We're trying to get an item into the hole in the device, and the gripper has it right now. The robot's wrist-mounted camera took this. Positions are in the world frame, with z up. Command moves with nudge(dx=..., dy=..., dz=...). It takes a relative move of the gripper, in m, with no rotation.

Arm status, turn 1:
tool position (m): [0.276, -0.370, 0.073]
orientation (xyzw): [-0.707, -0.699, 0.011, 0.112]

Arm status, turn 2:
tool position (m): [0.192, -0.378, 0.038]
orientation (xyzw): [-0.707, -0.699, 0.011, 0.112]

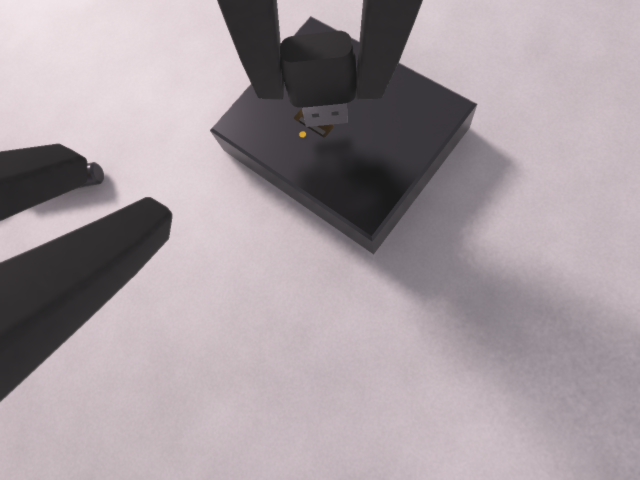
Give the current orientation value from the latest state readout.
[-0.707, -0.699, 0.011, 0.112]
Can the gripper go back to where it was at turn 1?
nudge(dx=0.084, dy=0.008, dz=0.035)
